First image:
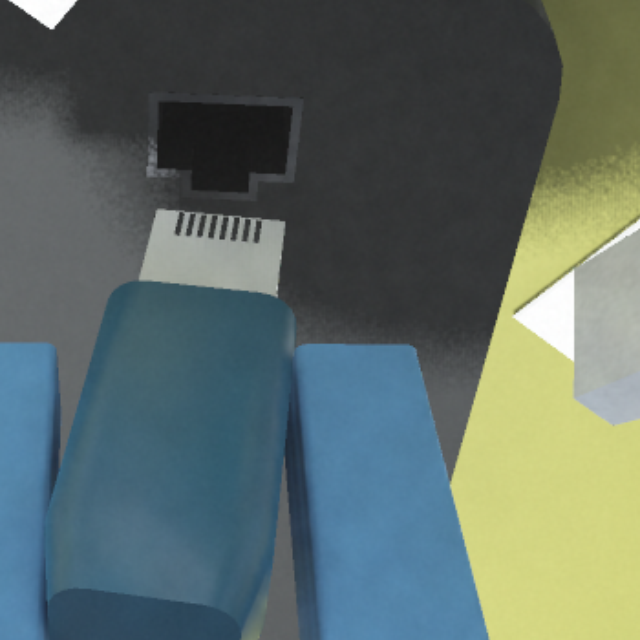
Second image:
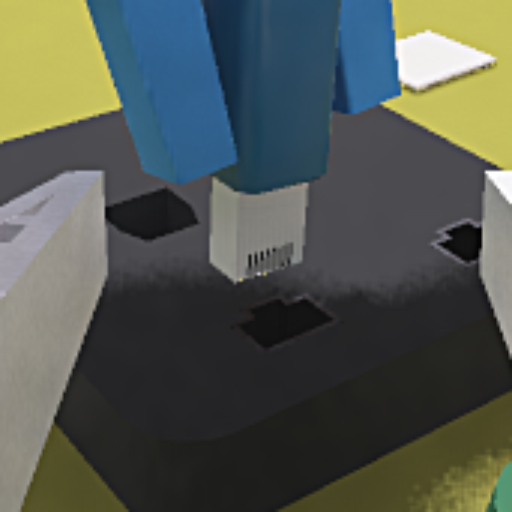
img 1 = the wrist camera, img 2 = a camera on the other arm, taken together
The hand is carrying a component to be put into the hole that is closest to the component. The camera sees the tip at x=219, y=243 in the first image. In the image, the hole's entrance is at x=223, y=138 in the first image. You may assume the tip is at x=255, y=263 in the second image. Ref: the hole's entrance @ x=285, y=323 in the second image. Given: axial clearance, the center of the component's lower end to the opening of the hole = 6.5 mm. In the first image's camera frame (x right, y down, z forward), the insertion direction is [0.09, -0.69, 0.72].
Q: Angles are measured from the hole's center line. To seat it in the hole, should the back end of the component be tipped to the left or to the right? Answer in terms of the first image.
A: right
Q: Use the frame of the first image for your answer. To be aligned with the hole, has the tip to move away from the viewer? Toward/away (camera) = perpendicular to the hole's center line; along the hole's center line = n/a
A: No
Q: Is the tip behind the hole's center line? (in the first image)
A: Yes
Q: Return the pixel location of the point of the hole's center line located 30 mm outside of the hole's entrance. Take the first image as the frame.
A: x=213, y=351
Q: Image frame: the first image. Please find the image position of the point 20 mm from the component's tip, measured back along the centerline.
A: x=191, y=388
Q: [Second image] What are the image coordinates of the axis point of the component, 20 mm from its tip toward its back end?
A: x=263, y=135
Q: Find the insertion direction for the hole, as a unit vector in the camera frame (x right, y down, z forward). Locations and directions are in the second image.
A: [0.00, 0.86, 0.51]
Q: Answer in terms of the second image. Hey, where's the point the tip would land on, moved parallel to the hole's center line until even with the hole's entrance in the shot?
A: x=256, y=300
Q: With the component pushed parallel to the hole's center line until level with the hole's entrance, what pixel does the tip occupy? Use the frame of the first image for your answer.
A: x=220, y=203
